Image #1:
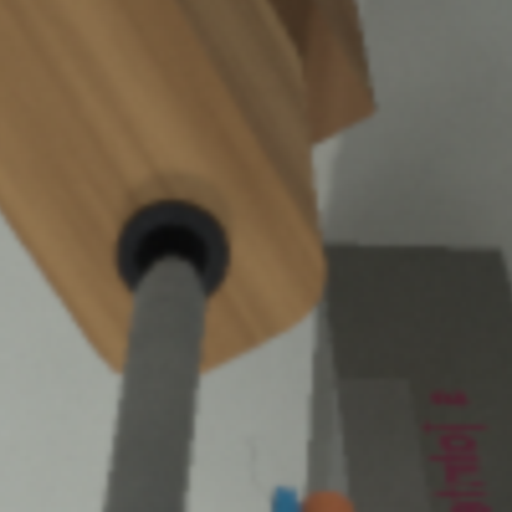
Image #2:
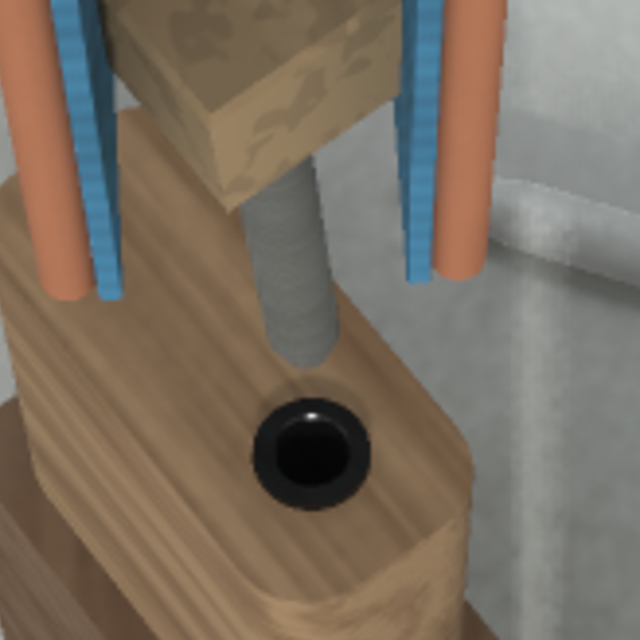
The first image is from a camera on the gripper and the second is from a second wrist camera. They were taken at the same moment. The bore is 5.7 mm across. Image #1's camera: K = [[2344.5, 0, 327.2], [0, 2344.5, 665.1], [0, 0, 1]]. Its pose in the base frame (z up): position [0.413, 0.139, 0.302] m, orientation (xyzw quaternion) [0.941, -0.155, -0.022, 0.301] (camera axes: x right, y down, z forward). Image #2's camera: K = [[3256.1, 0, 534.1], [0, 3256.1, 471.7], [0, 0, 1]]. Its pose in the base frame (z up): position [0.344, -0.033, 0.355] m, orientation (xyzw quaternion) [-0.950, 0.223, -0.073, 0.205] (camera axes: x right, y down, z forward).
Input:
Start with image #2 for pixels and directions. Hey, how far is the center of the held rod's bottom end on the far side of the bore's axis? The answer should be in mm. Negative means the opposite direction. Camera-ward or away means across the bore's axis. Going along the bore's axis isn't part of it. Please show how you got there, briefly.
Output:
Image #2: tip at [306, 345], bore at [311, 450]
Image #1: tip at [173, 280], bore at [172, 258]
Let g be the gap along the axis, d the offset away from image #2's camera, and s the offset to the right in image #2
s ≈ -0.2 mm
In image #2 it looks 7.7 mm out along the axis: 0.43 g + 0.9 d = 7.7
In image #1 it looks 1.6 mm out along the axis: 0.42 g - 0.9 d + 0.06 s = 1.6
Solving: g = 11.0 mm, d = 3.3 mm
Answer: 3.3
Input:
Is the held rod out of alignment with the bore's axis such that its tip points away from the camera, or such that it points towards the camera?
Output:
Away
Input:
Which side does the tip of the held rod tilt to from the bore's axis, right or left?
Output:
Right
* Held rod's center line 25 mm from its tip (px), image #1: [148, 477]
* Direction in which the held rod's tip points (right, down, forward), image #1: [0.01, -0.64, 0.77]
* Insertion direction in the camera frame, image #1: [-0.05, -0.57, 0.82]
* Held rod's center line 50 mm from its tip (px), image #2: [247, 30]
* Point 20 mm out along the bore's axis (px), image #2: [307, 328]
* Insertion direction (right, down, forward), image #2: [-0.05, 0.42, 0.91]
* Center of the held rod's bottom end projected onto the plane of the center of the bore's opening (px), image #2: [308, 411]
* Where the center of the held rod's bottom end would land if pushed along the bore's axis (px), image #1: [173, 218]
